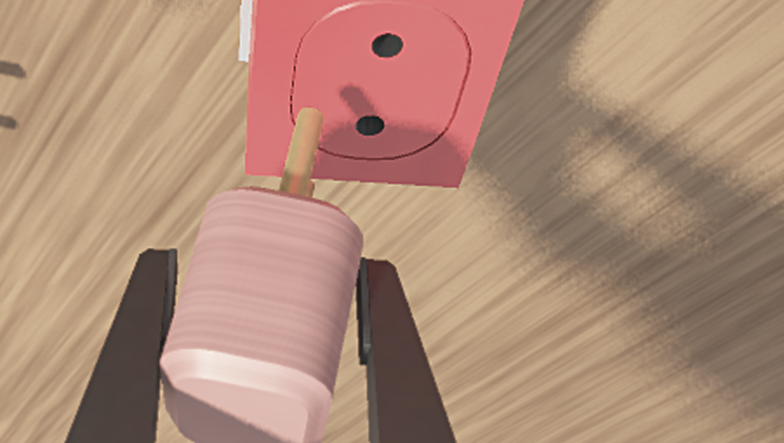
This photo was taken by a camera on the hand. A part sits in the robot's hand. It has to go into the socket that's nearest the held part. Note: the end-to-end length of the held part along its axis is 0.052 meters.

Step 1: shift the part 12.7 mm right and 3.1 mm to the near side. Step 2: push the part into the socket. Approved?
No. Swing the part's back end 12 degrees right and 4 degrees to the near side, pivoting on its leading end. Then make that move, and guide it straight in.
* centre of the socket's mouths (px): [378, 87]
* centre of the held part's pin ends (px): [307, 149]
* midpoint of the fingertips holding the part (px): [268, 263]
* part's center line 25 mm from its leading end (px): [277, 271]
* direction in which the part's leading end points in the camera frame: [0.19, -0.86, 0.47]
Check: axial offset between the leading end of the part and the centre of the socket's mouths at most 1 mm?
no
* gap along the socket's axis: 11.1 mm
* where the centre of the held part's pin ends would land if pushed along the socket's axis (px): [307, 103]
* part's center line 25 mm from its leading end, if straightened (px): [308, 267]
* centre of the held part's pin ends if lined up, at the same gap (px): [381, 134]
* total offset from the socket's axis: 13.1 mm
